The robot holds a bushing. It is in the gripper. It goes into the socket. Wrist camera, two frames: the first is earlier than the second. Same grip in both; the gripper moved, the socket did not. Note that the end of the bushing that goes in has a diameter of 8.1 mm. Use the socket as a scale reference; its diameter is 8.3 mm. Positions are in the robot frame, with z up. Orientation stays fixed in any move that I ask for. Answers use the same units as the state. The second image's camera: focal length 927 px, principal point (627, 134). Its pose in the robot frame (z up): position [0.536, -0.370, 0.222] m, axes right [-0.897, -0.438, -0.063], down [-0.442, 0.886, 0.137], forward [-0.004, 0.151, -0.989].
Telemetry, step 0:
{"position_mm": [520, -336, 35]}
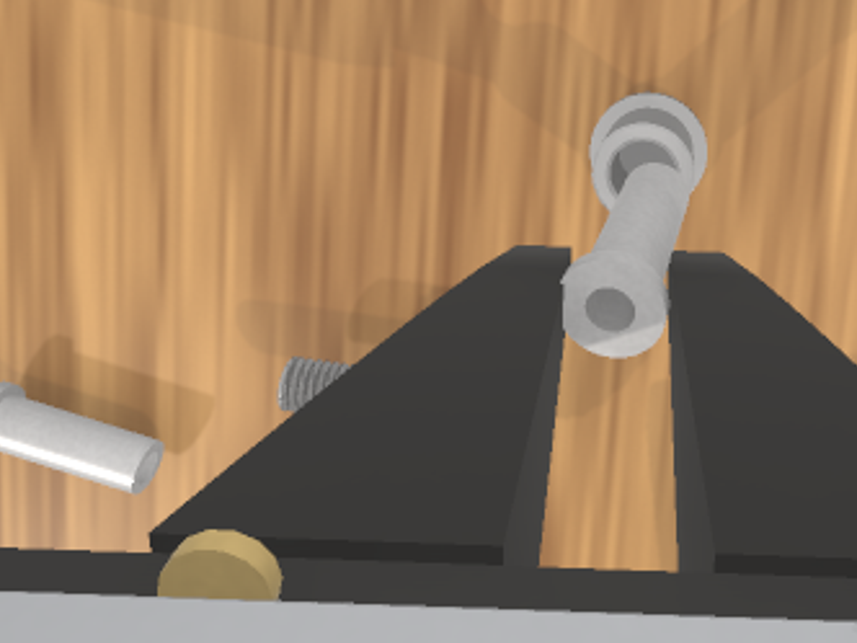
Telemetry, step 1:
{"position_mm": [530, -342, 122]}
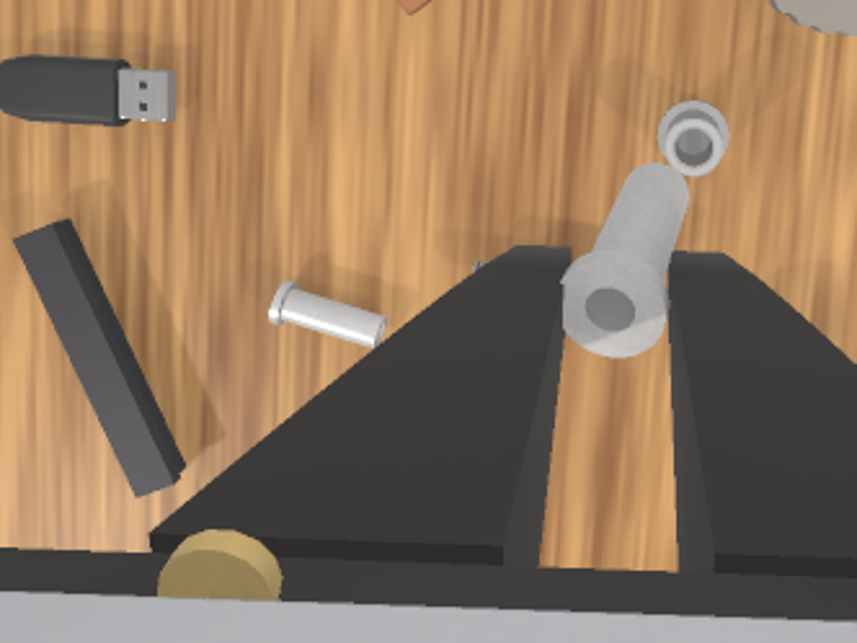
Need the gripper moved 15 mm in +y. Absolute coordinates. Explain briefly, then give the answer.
Now at [530, -342, 122]
Move by [0, 15, 0]
x: 530 + 0 = 530
y: -342 + 15 = -327
z: 122 + 0 = 122
So: [530, -327, 122]
